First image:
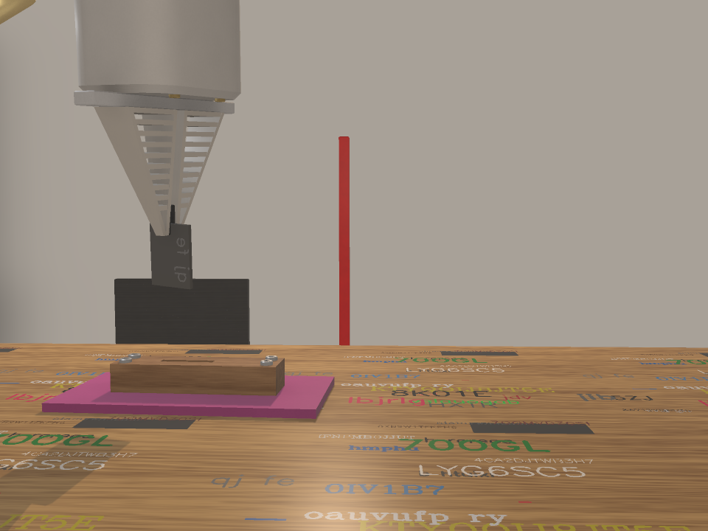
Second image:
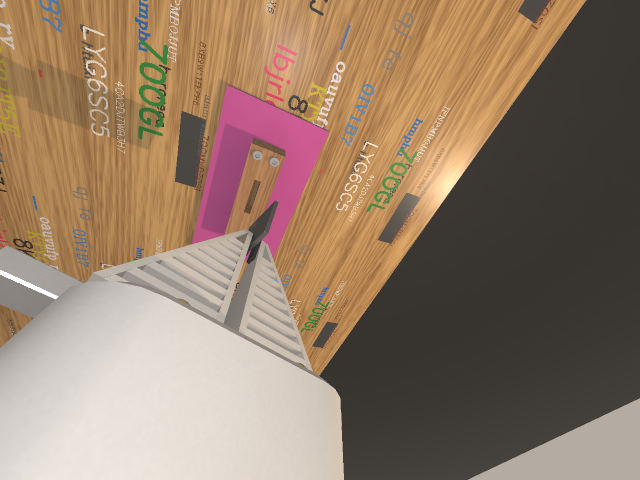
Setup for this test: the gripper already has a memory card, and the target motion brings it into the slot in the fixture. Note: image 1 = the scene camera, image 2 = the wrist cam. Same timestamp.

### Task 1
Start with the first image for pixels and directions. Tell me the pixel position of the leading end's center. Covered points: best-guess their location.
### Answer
[172, 286]
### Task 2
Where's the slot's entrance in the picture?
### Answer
[187, 361]
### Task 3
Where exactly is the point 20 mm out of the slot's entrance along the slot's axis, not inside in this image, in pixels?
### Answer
[186, 320]
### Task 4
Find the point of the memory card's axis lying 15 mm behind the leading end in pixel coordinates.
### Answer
[171, 257]
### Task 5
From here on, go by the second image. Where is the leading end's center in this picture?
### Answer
[263, 215]
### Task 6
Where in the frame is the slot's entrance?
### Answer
[252, 197]
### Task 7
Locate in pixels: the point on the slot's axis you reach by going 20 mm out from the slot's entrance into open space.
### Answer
[248, 211]
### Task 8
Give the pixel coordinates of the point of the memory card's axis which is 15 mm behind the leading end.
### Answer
[258, 228]
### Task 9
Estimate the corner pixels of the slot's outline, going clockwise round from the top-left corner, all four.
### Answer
[254, 179], [260, 181], [249, 214], [243, 212]
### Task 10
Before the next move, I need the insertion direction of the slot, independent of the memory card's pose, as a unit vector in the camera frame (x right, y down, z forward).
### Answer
[-0.10, -0.58, 0.81]
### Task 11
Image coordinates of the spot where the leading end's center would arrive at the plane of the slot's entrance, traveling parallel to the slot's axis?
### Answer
[267, 188]
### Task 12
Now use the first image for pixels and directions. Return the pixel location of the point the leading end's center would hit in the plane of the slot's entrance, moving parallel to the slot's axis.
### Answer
[173, 357]
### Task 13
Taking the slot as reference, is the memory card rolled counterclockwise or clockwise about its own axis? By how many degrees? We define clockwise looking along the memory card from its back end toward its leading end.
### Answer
20° clockwise
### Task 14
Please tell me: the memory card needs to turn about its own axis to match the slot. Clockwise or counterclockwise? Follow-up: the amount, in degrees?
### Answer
20° counterclockwise
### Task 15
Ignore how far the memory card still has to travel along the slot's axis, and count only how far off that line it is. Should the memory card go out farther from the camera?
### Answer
No
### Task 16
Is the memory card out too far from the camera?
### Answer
Yes
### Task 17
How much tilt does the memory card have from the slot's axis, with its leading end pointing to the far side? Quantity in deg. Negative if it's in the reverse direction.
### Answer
+7
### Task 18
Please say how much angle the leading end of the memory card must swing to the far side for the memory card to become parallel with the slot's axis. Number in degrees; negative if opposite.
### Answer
-7
